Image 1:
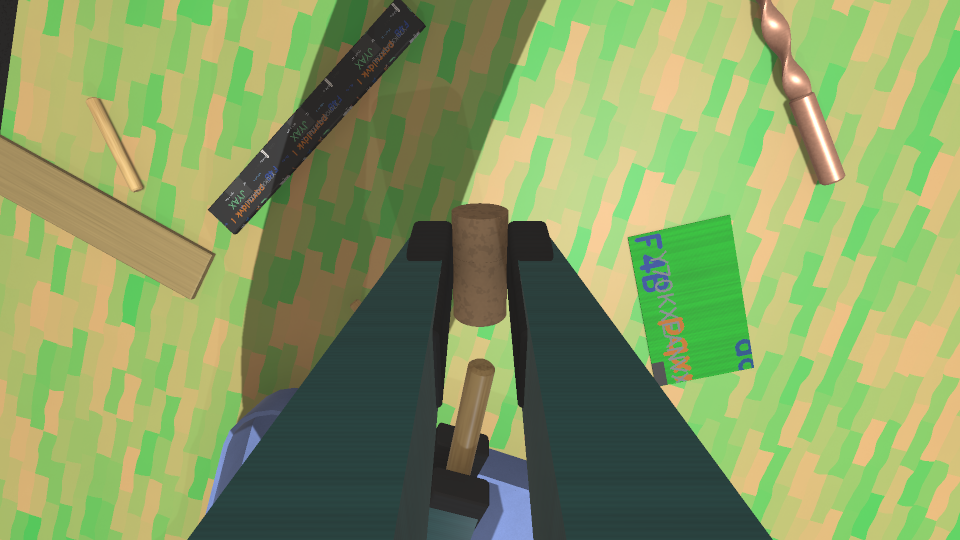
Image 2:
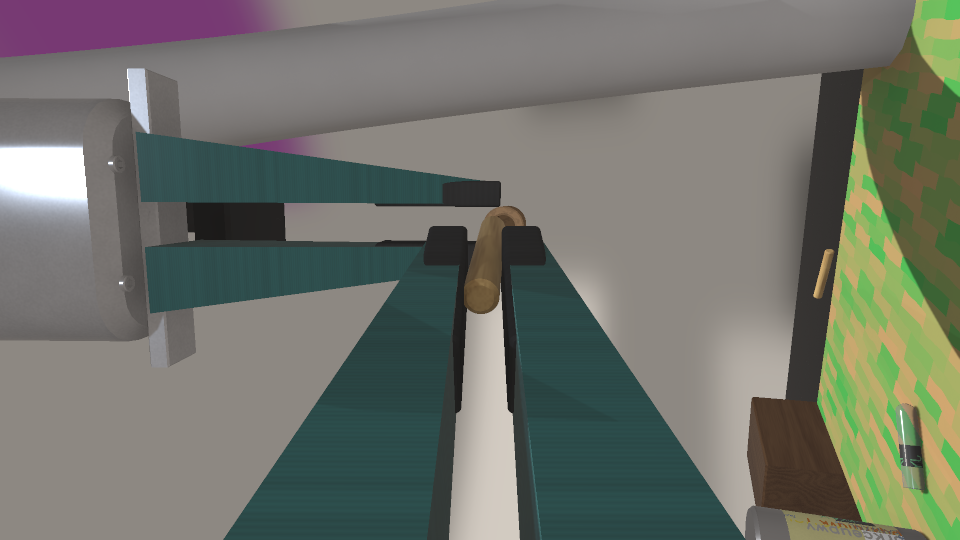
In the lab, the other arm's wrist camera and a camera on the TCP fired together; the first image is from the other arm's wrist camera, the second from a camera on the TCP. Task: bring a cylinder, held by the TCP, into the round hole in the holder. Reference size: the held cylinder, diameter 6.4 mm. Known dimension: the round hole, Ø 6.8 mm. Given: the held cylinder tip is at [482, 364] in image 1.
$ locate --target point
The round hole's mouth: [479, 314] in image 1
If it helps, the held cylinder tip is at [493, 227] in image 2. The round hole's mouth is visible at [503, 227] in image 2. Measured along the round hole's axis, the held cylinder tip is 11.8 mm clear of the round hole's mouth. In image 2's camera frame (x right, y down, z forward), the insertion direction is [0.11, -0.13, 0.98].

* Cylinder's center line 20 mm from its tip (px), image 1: [467, 430]
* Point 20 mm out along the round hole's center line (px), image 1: [479, 389]
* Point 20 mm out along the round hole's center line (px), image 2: [497, 231]
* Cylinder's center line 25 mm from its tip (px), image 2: [488, 253]
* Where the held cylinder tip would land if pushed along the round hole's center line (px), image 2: [496, 225]
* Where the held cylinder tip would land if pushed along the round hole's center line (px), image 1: [482, 318]
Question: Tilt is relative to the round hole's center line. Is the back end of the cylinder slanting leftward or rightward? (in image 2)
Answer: It slants rightward.
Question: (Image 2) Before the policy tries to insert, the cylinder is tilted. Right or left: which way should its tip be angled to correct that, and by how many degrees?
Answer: Right, 3 degrees
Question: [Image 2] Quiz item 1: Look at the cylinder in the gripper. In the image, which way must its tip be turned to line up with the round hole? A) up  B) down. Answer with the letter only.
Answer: B
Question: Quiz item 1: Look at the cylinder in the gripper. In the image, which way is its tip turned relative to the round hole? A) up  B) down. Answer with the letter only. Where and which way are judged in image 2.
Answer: A
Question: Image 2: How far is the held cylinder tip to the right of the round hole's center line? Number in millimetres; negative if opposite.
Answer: -1.8
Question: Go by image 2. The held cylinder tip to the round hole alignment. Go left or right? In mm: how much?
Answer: Right, 1.8 mm
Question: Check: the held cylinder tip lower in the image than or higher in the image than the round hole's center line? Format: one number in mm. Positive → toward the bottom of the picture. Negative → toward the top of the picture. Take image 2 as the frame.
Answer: -0.5
